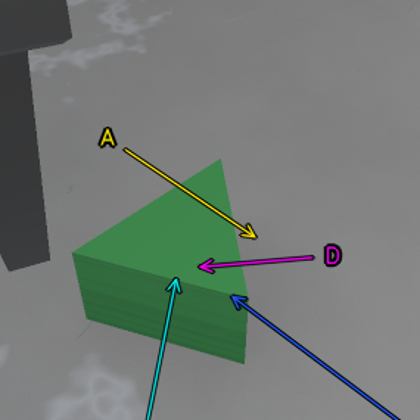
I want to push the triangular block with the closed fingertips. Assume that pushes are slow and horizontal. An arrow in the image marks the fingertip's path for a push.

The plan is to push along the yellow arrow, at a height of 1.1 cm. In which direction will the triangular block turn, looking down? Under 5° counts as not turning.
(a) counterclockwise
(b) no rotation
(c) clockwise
c
